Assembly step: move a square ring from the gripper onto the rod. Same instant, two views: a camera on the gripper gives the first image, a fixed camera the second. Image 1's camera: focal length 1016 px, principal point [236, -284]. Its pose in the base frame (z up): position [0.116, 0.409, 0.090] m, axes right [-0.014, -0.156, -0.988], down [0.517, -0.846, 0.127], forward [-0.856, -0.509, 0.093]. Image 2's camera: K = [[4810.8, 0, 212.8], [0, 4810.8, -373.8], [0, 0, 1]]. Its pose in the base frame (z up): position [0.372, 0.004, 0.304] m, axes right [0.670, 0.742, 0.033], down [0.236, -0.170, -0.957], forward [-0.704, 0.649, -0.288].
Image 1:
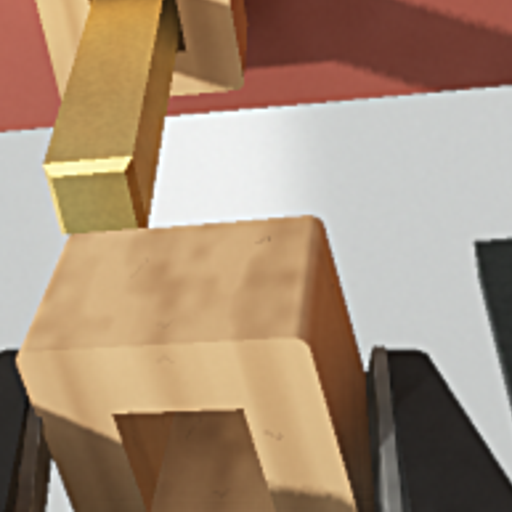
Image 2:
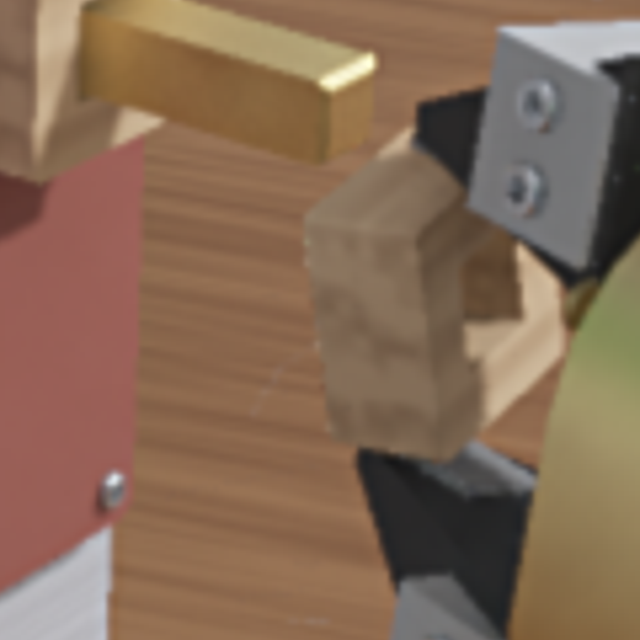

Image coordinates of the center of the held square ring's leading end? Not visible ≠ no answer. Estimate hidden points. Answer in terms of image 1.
[223, 330]
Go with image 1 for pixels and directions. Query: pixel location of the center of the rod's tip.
[94, 203]
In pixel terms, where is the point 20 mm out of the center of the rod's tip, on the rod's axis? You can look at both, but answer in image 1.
[51, 393]
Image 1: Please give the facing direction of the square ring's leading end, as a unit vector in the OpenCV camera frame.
[0.17, -0.29, 0.94]
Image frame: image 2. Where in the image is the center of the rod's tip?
[351, 113]
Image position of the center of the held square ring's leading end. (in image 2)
[378, 276]
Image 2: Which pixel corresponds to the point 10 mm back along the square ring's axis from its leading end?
[467, 290]
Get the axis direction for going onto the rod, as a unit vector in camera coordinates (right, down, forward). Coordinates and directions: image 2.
[-0.81, -0.20, 0.55]
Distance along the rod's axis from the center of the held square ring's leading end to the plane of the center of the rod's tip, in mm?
9 mm
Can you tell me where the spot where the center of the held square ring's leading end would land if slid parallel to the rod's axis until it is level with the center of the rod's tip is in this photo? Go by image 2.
[303, 251]
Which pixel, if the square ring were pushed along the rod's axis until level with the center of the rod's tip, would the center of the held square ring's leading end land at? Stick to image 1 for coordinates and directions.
[228, 250]
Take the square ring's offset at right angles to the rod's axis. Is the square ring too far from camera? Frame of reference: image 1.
Yes
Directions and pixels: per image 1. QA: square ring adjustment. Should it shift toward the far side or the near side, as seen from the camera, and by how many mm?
Near side, 4 mm
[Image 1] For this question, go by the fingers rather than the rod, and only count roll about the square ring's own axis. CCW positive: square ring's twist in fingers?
+14.6°
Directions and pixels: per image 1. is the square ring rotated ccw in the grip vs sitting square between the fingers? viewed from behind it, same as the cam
yes
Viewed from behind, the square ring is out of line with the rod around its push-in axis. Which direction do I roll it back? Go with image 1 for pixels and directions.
Clockwise
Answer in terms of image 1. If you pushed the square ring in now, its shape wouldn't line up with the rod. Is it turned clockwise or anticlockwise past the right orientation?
It's turned anticlockwise past it.
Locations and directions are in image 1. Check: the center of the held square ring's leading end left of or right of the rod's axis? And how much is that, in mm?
14 mm right
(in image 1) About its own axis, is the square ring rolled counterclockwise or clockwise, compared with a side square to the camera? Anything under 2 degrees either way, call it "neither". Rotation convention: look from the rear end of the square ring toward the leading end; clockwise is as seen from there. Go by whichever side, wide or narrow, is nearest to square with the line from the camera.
Counterclockwise
